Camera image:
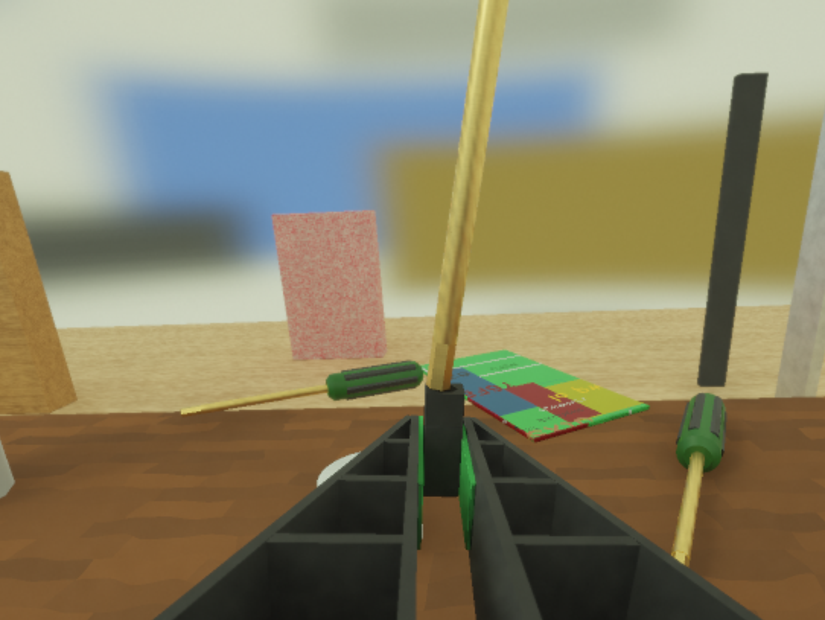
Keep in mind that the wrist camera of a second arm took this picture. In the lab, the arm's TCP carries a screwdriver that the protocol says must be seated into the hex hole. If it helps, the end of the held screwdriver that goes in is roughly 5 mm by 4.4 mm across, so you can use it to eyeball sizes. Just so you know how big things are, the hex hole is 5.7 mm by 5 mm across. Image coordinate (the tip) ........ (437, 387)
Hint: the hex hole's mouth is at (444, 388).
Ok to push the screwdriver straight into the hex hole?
Not yet. Tilt the screwdriver's tail end 5° to the left, pivoting on its tip. Turn it 13° anticlockwise, as seen from its tail end. Move the screwdriver 1.5 mm to the right and 0.9 mm away from the viewer. Then push it straight in.
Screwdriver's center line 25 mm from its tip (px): (455, 266)
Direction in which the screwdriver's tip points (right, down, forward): [-0.15, 0.95, 0.29]

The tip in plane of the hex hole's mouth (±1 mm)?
Yes
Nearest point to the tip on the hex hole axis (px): (444, 386)
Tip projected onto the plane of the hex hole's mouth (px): (437, 389)
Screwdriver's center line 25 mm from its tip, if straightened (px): (443, 265)
